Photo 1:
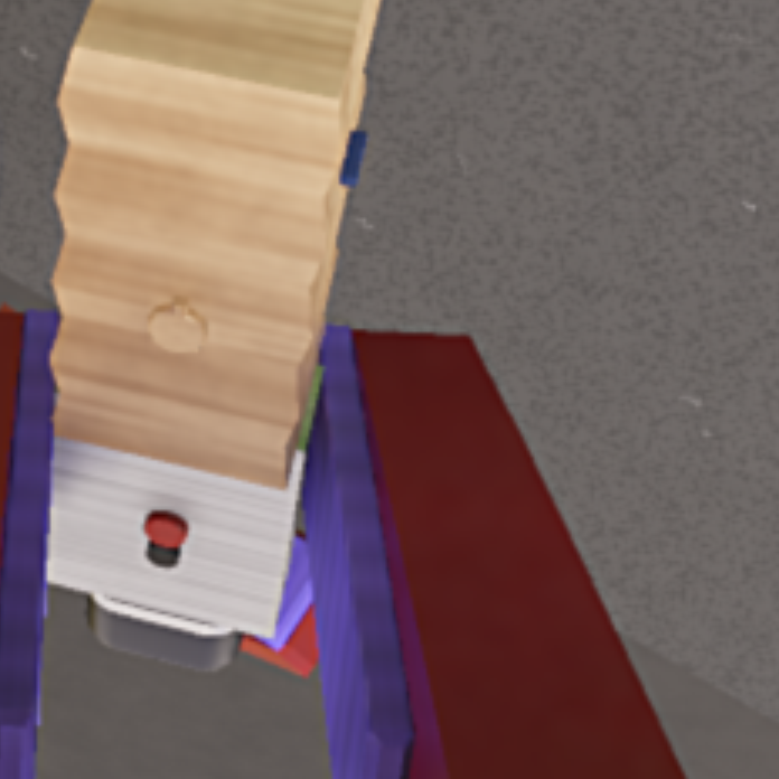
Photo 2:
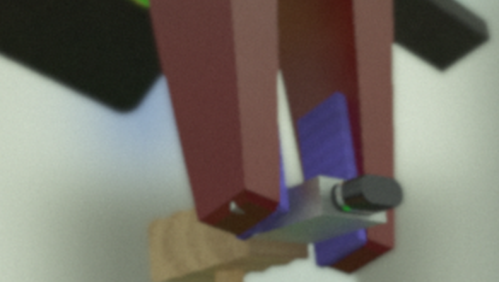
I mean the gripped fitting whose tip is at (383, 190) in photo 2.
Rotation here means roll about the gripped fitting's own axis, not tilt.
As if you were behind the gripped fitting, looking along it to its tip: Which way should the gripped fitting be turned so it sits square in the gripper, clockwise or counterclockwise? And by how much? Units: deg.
13 degrees counterclockwise
